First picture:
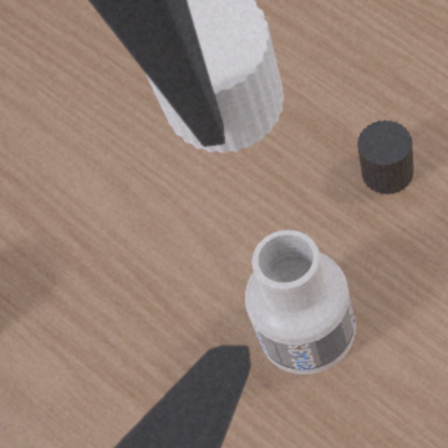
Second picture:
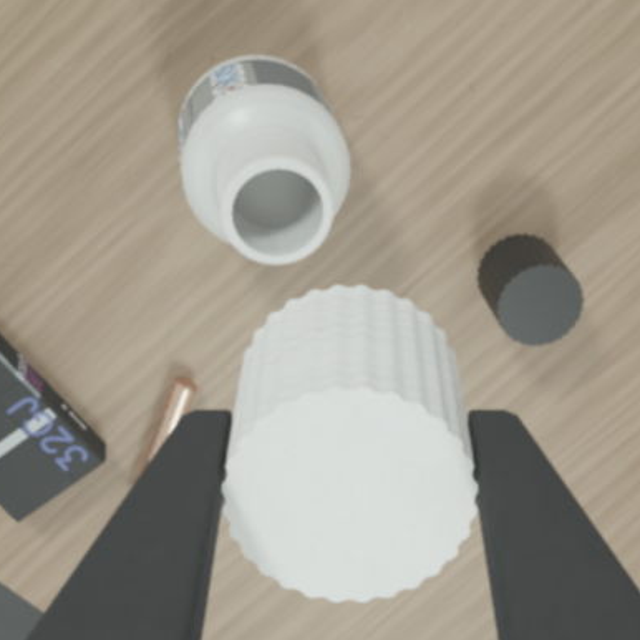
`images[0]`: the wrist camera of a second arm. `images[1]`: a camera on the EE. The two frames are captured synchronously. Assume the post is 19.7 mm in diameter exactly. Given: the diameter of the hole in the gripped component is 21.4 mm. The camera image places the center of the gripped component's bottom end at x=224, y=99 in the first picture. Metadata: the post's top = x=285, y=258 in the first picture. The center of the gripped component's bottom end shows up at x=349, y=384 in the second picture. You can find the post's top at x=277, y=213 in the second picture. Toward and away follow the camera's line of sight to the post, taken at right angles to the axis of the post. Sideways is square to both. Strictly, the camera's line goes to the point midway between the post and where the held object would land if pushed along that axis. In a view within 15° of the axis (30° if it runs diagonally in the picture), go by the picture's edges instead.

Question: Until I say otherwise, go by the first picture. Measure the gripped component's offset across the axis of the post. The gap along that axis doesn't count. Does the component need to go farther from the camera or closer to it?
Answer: Closer to the camera, by 2.9 mm.
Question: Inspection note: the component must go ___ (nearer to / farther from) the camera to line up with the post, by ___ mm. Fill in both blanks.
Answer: Nearer to, 2.9 mm
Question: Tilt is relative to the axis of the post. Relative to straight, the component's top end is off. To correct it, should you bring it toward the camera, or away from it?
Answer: away
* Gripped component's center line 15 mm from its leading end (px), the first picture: x=211, y=64
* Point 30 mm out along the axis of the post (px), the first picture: x=268, y=203
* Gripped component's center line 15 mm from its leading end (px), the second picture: x=349, y=448
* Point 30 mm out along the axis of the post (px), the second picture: x=295, y=279
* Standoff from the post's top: 71.4 mm
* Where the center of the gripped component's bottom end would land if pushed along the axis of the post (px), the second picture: x=291, y=195
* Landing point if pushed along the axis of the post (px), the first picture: x=274, y=252
